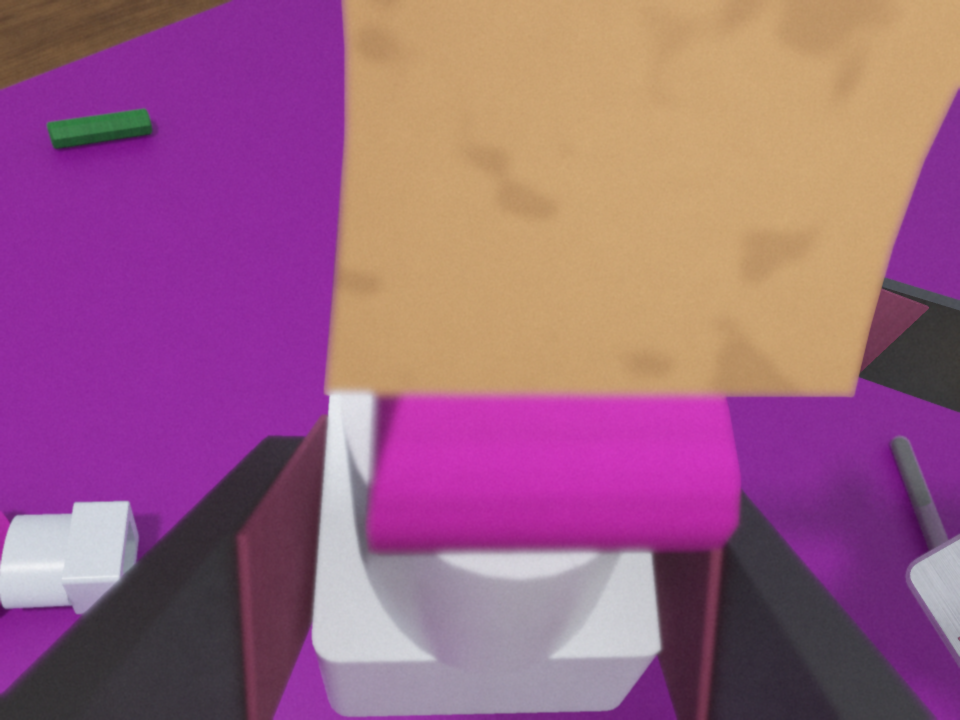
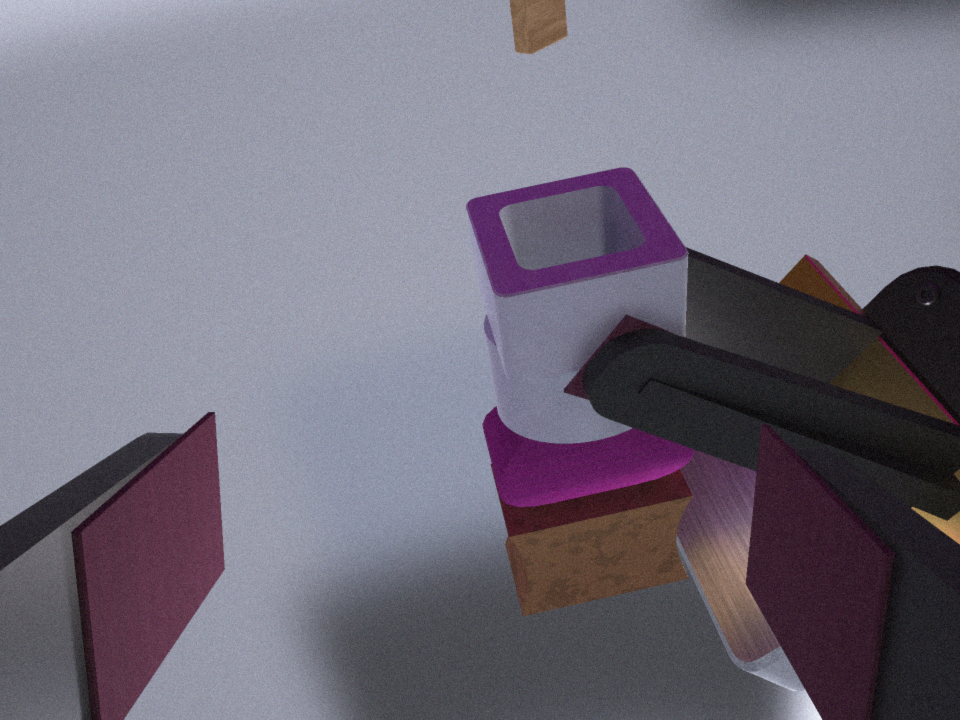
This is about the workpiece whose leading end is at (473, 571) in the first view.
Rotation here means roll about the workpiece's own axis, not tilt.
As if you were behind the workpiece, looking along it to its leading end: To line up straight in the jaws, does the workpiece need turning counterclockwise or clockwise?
clockwise
